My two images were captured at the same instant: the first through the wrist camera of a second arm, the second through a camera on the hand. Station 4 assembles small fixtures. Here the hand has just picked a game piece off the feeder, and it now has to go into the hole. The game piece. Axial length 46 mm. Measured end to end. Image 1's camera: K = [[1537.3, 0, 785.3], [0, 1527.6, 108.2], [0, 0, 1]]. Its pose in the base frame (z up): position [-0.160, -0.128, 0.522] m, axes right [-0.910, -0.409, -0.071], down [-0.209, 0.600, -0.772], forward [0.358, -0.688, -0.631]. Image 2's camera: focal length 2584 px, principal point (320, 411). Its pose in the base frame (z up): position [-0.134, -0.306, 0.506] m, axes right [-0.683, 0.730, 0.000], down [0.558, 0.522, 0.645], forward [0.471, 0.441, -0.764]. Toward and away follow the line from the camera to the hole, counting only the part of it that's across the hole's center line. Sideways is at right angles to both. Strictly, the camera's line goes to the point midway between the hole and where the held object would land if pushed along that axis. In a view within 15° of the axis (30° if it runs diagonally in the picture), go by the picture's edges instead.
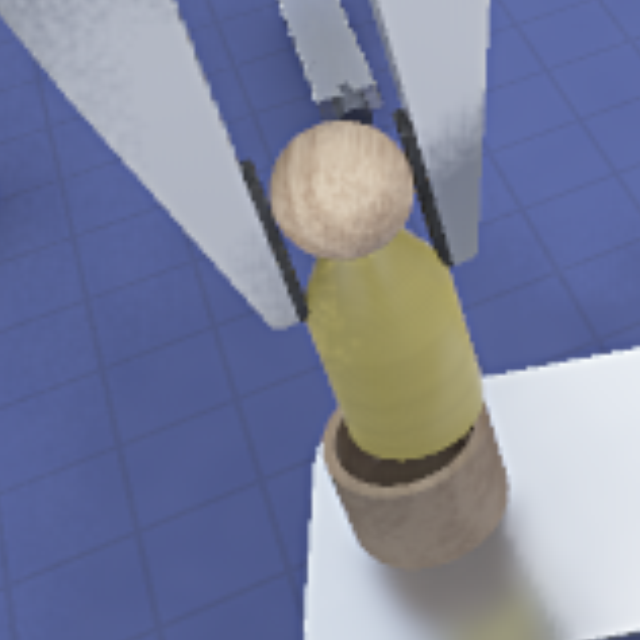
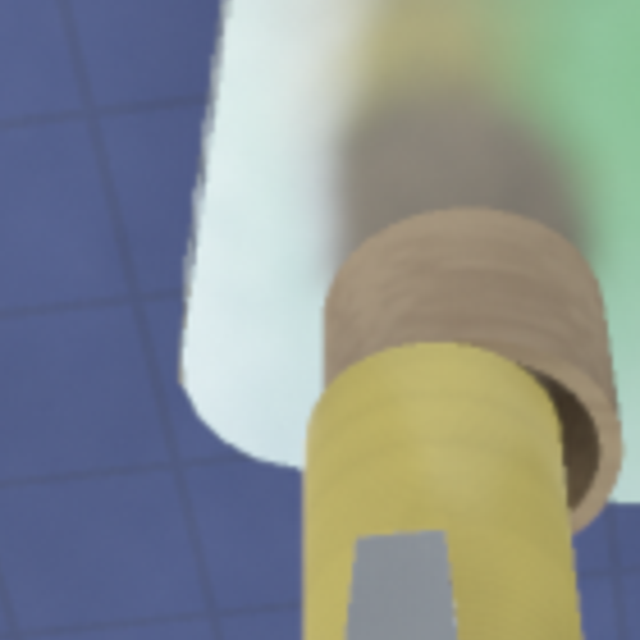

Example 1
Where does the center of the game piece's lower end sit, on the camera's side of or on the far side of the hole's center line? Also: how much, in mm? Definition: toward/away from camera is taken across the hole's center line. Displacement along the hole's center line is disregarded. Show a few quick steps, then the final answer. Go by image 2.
Image 2: leading end at (432, 437), hole at (472, 457)
Image 1: leading end at (417, 407), hole at (405, 429)
Let g be the gap along the axis, d the offset away from image 2's camera, and s the offset to the right in image 2
s ≈ -2.7 mm
In image 2 it looks -1.6 mm out along the axis: 0.66 g + 0.75 d + 0.01 s = -1.6
In image 1 it looks 2.3 mm across the axis (right is positive): -1.0 d - 0.03 s = 2.3
Solving: g = 0.1 mm, d = -2.2 mm
Answer: 2.2 mm to the camera's side
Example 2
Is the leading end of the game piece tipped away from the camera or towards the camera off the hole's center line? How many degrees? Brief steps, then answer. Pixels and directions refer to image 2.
If it were straight, the game piece would be seen about 41° from end-on
It's seen about 41° from end-on
Its back end leans 41 - 41 = 0°
Answer: 0 deg
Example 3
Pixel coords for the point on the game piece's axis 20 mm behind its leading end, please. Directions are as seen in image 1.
(380, 300)
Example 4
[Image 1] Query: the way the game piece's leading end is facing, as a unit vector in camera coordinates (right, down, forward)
[0.07, 0.77, 0.63]
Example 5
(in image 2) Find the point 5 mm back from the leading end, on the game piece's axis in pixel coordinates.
(434, 485)
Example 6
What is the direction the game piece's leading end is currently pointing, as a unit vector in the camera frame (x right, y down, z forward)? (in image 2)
[0.00, -0.65, 0.76]
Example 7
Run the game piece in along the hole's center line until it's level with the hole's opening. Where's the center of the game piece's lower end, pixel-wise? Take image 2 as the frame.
(431, 435)
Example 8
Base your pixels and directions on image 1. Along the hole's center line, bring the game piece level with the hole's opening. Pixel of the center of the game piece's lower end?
(417, 408)
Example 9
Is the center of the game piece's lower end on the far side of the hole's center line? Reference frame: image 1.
yes
